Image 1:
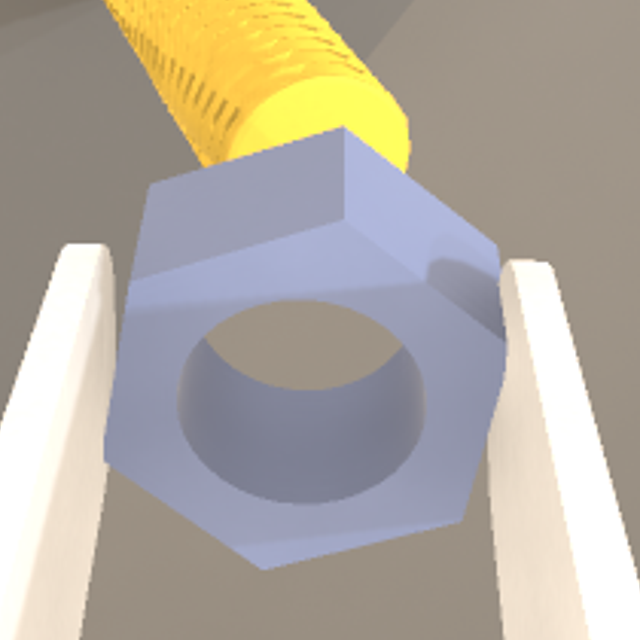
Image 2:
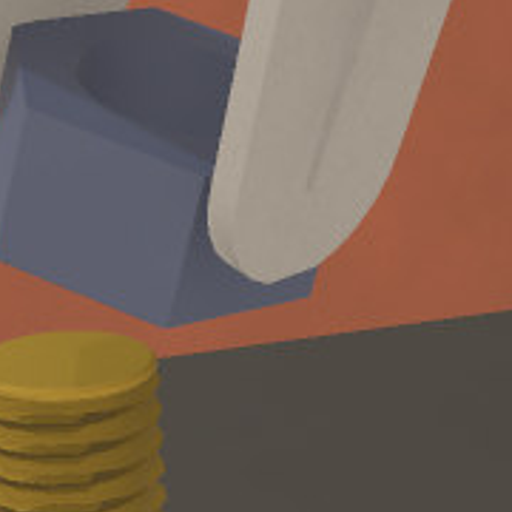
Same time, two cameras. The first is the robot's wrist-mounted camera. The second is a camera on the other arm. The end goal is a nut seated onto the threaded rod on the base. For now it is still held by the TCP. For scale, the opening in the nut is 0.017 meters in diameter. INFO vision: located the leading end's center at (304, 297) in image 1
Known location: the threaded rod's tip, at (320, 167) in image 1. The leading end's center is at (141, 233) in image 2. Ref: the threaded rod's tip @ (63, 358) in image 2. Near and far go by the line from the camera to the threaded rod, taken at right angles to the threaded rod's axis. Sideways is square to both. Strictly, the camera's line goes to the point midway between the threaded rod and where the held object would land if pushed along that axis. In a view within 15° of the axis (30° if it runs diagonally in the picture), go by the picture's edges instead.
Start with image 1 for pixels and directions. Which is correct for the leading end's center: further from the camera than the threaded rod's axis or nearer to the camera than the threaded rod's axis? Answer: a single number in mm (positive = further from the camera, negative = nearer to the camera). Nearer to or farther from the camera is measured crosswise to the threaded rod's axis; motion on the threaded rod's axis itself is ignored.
2
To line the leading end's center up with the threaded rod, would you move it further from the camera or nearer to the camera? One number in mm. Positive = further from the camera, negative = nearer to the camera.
-2
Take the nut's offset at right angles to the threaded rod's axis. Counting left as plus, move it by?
-7 mm
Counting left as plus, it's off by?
7 mm
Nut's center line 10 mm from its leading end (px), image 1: (302, 374)
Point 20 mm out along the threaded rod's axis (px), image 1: (415, 296)
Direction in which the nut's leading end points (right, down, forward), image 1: [0.07, -0.46, 0.88]
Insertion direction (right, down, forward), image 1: [-0.27, -0.44, 0.86]
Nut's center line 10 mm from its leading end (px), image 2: (168, 125)
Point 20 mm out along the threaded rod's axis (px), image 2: (50, 122)
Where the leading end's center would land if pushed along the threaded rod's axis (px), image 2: (147, 352)
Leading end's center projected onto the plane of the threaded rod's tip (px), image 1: (263, 231)
